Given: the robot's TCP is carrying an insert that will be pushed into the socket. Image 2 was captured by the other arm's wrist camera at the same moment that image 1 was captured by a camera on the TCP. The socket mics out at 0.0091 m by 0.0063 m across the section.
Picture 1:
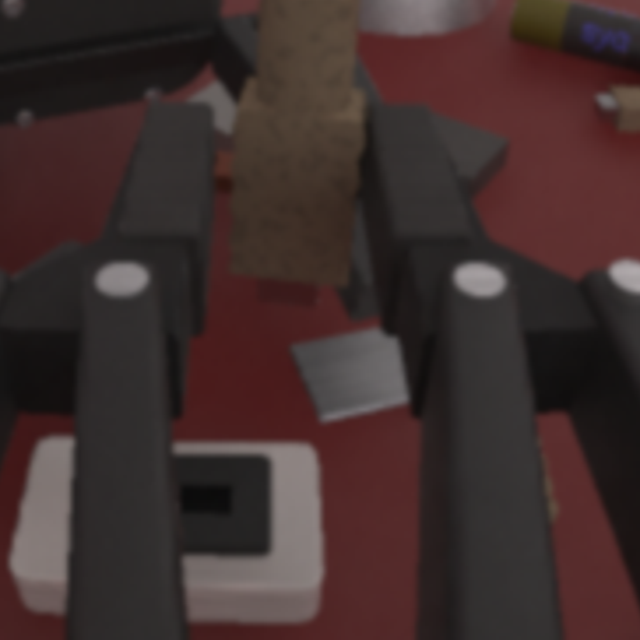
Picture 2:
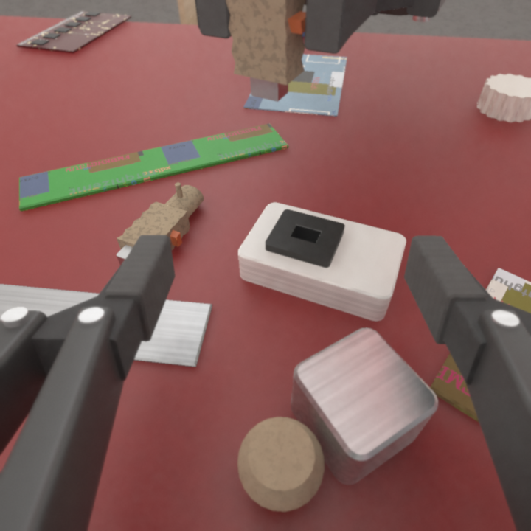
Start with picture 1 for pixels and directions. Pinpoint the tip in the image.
(288, 292)
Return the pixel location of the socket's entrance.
(204, 498)
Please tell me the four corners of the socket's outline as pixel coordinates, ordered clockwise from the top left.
(179, 483), (231, 484), (231, 513), (177, 512)
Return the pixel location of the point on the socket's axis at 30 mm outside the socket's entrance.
(198, 380)
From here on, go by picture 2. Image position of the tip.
(269, 94)
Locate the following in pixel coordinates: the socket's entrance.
(305, 233)
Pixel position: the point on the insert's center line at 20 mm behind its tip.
(266, 8)
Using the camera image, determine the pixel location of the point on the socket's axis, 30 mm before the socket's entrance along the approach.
(312, 157)
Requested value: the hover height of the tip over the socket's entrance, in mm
46.6 mm
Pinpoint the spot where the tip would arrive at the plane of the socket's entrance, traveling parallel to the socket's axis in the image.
(270, 226)
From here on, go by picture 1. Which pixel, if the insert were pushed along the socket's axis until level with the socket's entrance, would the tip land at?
(279, 494)
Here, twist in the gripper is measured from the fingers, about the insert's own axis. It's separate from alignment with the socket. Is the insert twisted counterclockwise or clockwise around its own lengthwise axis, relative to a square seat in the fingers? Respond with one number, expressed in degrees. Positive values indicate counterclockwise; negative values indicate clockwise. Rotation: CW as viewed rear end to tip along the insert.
-9
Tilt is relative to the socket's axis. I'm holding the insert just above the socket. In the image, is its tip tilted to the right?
No
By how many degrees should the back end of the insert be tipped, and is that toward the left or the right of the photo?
2°, toward the left.
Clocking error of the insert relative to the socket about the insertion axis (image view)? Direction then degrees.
CW 9 deg
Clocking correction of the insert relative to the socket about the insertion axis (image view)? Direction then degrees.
CCW 9 deg
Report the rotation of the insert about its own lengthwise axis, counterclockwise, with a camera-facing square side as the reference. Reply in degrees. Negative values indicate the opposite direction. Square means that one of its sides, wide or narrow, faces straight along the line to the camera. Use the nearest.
-4
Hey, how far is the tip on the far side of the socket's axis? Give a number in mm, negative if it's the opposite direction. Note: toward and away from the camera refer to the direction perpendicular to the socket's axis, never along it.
0.7
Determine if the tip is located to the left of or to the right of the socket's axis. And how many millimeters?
right, 12.9 mm
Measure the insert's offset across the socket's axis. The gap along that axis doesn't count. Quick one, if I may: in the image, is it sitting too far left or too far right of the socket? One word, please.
right
